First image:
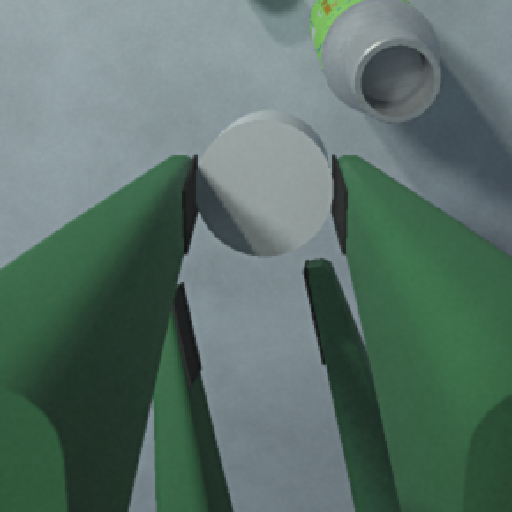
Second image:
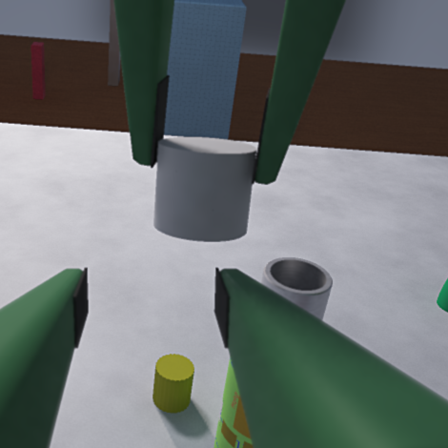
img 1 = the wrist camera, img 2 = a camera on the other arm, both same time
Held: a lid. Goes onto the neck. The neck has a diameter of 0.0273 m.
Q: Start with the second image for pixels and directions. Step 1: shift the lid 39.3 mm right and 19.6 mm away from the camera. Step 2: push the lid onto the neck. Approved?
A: Not yet. Tilt the lid's back end 3° right and 12° towards the camera, pivoting on its leading end. Then make that move, and push it straight on.
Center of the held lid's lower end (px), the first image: (269, 169)
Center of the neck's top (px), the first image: (397, 81)
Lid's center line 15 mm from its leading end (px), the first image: (266, 178)
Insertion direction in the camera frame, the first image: [0.00, -0.32, 0.95]
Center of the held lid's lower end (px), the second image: (199, 227)
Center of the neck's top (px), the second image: (298, 274)
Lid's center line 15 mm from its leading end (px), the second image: (203, 186)
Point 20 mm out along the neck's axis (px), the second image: (308, 230)
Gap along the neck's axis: 24.1 mm
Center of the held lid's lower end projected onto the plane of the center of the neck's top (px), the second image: (192, 282)
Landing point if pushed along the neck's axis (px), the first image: (269, 142)
